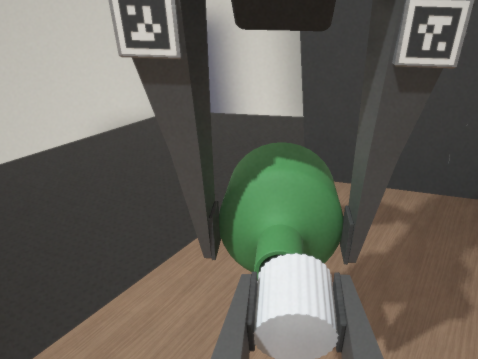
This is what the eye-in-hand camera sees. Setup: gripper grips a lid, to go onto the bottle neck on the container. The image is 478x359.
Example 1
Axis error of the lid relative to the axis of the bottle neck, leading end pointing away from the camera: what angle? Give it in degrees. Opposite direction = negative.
-11.2
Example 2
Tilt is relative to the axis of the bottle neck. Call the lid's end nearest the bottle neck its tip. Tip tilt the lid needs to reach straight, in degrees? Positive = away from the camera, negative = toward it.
+11.2°
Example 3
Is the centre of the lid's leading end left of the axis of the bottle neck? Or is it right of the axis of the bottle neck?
right
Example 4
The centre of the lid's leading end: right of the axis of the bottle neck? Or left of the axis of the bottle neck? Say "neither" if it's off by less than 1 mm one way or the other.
right
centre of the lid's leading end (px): (294,279)
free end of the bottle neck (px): (279,272)
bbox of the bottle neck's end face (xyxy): [254, 250, 305, 291]
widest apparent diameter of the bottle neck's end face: 51 px
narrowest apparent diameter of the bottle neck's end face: 41 px
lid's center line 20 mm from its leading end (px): (295,329)
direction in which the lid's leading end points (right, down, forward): [0.02, -0.65, 0.76]
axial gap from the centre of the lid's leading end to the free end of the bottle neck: 4 mm
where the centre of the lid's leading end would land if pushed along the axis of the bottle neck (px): (294,272)
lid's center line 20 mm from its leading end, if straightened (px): (295,320)
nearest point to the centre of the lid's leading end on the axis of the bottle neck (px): (279,279)
